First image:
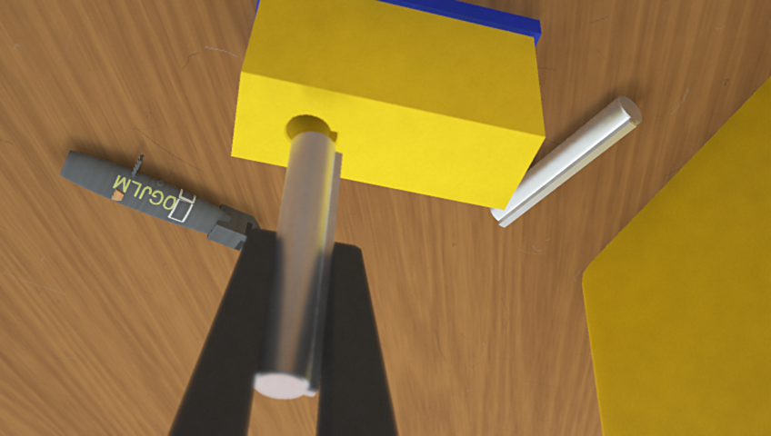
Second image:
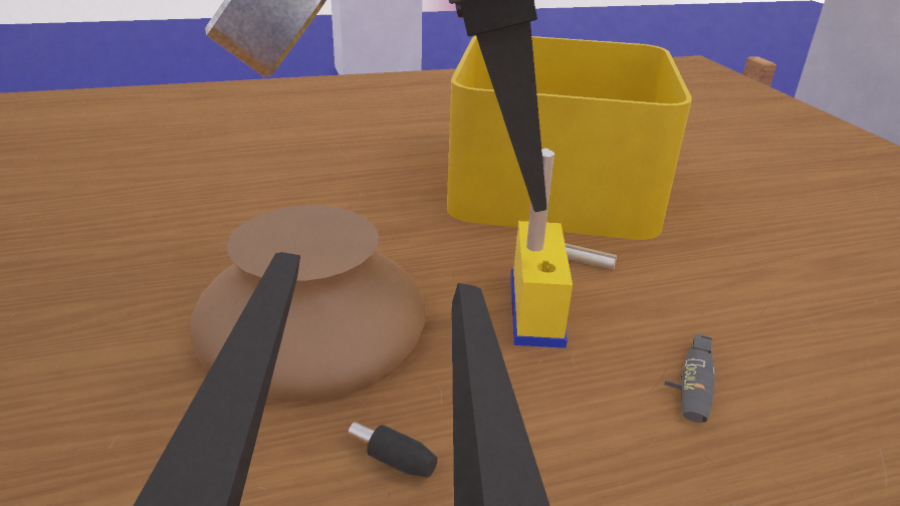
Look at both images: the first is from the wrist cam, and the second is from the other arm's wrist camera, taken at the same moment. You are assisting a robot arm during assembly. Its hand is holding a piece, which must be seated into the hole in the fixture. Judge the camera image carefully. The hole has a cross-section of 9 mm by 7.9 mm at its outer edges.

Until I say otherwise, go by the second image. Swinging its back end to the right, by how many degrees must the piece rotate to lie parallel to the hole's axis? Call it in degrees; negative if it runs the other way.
1

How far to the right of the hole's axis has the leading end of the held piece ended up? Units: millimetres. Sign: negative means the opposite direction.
-6

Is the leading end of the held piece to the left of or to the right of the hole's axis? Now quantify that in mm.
6 mm left

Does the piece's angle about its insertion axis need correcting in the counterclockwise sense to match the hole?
Yes.

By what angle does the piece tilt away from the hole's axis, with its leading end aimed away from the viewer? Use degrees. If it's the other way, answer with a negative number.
-1
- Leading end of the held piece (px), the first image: (313, 146)
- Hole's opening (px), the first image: (308, 132)
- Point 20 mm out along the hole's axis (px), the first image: (293, 221)
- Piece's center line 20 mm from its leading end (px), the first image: (299, 244)
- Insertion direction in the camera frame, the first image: [0.05, -0.77, 0.64]
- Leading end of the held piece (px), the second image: (534, 247)
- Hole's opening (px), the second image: (546, 267)
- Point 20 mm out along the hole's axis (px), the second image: (552, 225)
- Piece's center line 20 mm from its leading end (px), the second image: (539, 204)
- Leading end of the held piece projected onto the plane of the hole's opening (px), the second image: (532, 265)
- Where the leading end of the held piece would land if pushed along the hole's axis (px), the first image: (319, 110)
